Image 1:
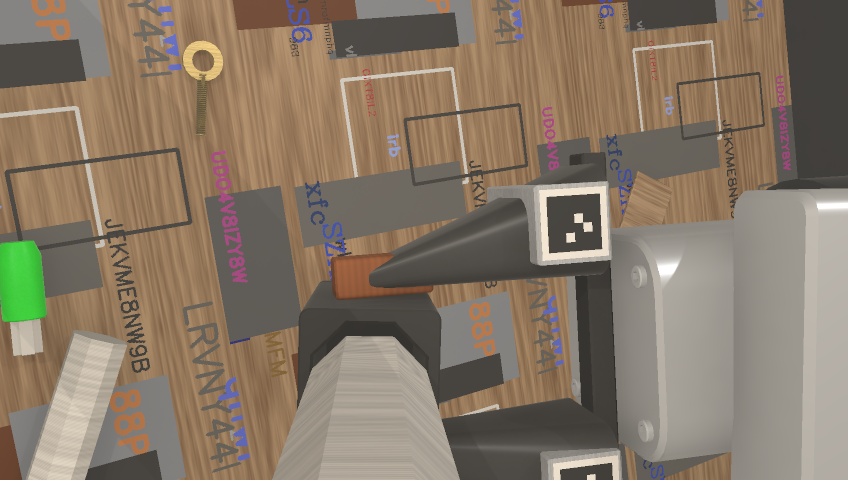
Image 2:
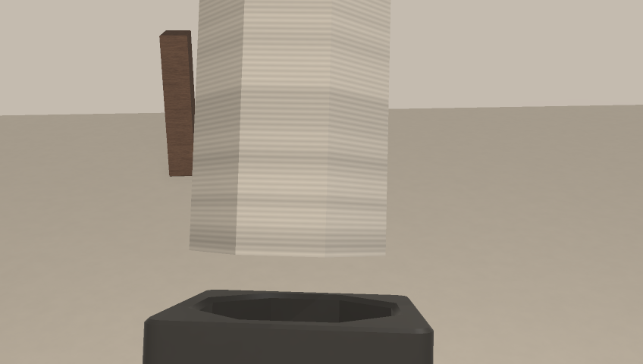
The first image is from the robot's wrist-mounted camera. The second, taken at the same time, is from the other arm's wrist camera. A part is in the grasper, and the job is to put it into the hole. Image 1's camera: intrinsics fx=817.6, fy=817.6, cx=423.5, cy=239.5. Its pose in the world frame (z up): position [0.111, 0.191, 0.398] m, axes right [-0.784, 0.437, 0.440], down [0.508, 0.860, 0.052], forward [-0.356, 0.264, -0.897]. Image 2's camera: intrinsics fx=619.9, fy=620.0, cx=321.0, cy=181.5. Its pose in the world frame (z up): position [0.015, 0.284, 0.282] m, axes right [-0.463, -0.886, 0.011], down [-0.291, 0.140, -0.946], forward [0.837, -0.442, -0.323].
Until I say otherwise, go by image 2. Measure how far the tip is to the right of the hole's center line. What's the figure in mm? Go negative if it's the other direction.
-1
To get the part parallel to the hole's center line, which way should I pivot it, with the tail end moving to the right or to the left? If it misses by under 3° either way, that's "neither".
neither
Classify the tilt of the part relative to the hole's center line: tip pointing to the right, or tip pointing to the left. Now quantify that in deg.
0°
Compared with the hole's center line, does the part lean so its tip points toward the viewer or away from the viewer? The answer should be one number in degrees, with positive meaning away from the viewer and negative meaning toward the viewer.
0
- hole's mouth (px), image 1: [369, 379]
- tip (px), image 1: [368, 392]
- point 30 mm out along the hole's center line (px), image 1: [368, 419]
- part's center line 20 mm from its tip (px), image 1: [368, 420]
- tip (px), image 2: [290, 251]
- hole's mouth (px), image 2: [298, 305]
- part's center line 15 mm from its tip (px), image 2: [294, 128]
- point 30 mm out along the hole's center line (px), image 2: [304, 60]
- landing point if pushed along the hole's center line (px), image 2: [289, 305]
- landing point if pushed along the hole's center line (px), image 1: [369, 385]
